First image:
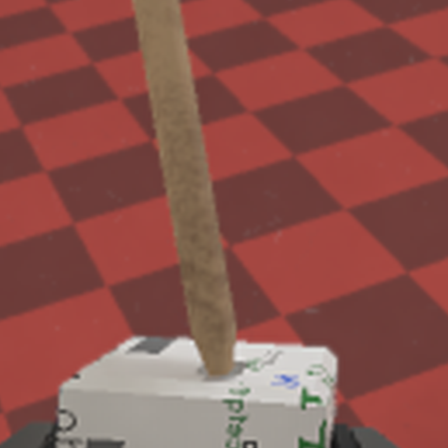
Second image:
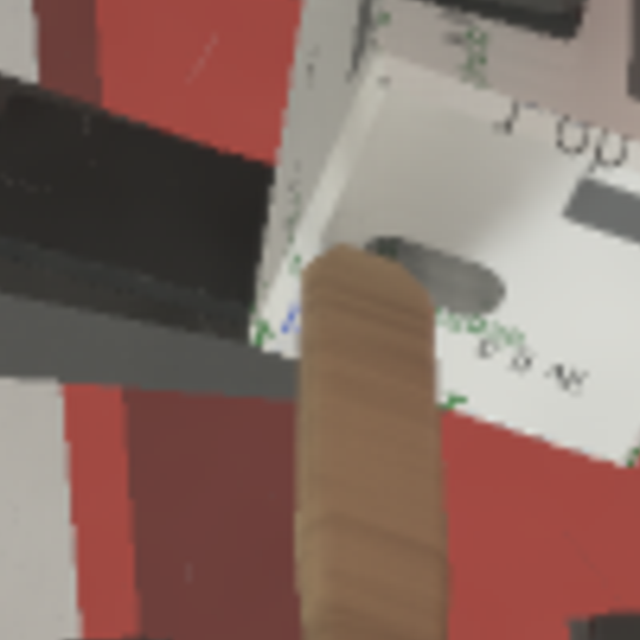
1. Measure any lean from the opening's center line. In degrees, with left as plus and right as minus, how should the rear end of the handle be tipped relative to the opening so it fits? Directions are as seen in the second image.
+4°
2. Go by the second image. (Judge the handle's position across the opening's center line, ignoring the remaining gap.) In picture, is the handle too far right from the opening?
No
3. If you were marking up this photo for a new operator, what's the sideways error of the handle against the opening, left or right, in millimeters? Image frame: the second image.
Left, 4.2 mm
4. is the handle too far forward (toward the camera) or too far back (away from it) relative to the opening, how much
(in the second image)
too far forward, 0.6 mm
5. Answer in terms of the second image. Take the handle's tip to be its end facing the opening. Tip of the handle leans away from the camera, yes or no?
Yes
